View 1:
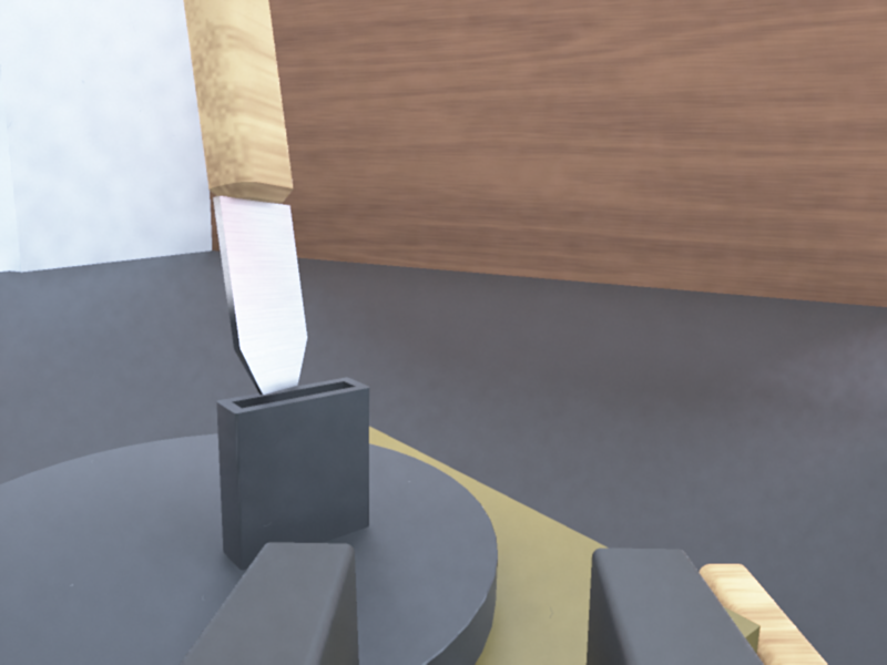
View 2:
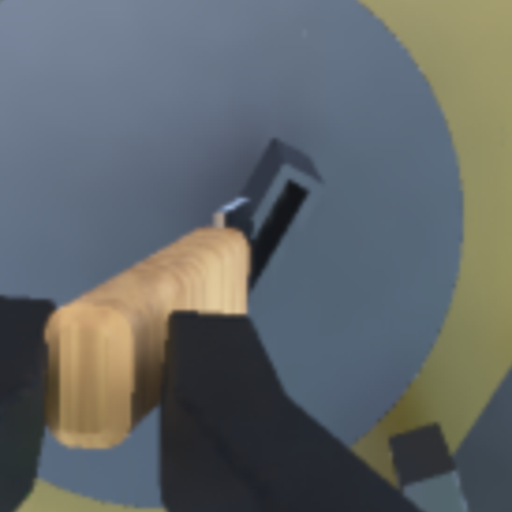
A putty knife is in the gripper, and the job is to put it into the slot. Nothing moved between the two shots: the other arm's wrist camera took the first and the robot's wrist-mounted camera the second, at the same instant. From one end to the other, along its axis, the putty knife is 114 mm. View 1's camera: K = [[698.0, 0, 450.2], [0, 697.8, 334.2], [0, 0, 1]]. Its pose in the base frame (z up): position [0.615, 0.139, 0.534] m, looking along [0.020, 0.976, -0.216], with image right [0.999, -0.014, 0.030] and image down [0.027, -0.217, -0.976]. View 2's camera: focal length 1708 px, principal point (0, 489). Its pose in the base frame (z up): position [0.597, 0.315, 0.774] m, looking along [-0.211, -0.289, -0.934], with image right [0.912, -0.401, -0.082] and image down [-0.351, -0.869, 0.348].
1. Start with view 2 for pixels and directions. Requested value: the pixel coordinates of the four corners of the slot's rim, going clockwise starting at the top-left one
(288, 178), (310, 190), (243, 304), (222, 293)
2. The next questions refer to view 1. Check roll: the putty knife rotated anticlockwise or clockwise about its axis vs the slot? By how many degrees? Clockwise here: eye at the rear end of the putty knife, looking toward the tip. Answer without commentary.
Anticlockwise, 29°
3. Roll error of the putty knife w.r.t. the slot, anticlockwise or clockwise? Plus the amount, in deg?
Anticlockwise, 29°
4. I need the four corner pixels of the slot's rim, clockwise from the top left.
(231, 401), (344, 381), (356, 386), (241, 408)
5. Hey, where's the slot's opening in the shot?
(296, 393)
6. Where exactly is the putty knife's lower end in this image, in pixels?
(279, 389)
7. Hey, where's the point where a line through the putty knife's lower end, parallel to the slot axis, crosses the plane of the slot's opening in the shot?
(279, 393)
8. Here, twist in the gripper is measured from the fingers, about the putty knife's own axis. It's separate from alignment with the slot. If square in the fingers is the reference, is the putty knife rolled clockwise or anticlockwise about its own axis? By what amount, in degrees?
Anticlockwise, 4°
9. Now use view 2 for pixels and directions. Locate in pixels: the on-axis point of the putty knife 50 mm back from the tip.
(195, 294)
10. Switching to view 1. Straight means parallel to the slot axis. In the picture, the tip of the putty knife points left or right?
right
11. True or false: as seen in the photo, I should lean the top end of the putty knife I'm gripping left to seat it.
False
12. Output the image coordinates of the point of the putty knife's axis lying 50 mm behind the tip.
(239, 91)
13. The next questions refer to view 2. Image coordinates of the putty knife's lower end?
(250, 251)
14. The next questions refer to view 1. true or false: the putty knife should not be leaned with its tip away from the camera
false
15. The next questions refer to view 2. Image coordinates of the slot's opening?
(265, 242)
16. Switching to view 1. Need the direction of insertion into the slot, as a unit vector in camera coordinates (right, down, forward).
[-0.03, 0.98, 0.22]
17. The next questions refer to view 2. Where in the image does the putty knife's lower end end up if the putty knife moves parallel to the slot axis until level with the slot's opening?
(250, 250)
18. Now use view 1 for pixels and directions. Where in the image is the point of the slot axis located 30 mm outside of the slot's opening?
(293, 214)
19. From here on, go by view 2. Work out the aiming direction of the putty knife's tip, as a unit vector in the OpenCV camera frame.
[0.28, -0.24, 0.93]
